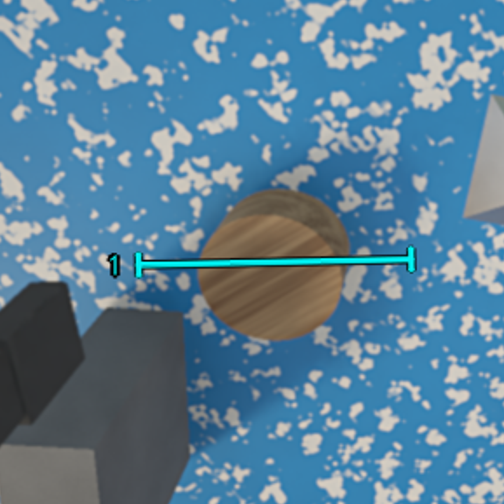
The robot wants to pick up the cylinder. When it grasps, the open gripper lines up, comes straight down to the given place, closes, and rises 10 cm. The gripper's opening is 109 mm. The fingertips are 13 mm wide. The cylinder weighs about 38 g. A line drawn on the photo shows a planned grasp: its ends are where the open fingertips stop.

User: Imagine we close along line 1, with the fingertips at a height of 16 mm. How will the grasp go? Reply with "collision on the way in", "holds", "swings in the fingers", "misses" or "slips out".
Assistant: holds
